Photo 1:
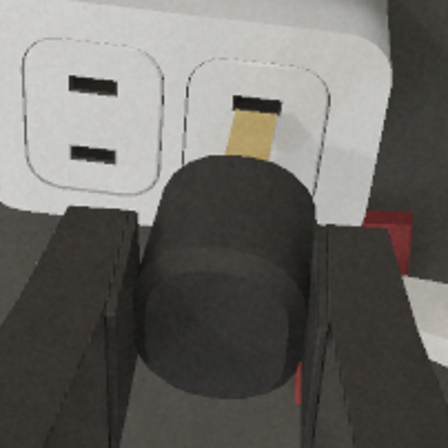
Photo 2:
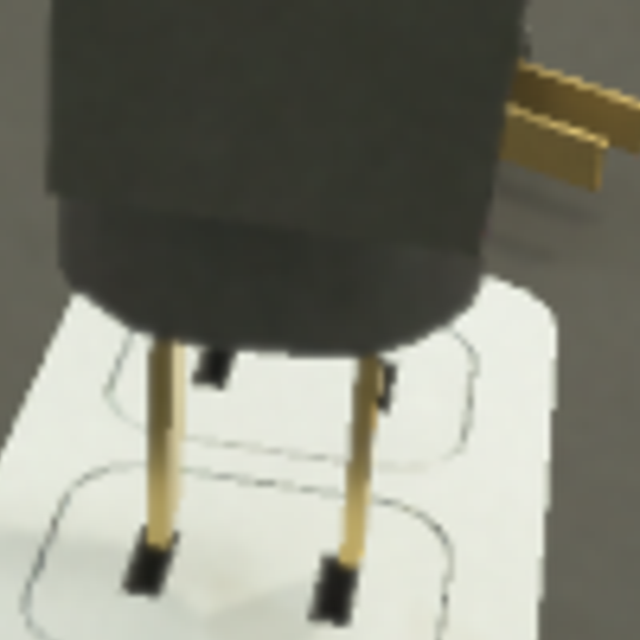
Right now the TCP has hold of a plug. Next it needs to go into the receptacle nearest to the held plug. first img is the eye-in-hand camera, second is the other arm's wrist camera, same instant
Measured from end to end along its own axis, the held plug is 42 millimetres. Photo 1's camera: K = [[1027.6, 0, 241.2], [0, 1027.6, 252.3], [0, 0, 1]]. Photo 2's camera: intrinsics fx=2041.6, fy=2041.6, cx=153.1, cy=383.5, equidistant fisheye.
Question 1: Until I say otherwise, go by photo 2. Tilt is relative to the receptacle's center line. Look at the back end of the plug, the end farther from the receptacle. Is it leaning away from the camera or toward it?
Away

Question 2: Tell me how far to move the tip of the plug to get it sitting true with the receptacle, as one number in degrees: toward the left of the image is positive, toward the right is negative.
2°

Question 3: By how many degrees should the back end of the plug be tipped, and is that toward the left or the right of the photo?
2°, toward the right.

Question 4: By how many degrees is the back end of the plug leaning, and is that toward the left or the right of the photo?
2°, toward the left.

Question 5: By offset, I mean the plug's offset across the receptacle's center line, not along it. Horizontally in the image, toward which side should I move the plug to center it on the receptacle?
The left.

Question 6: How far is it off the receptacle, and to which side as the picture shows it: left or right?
0.8 mm to the right

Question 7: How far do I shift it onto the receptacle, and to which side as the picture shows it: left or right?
0.8 mm to the left
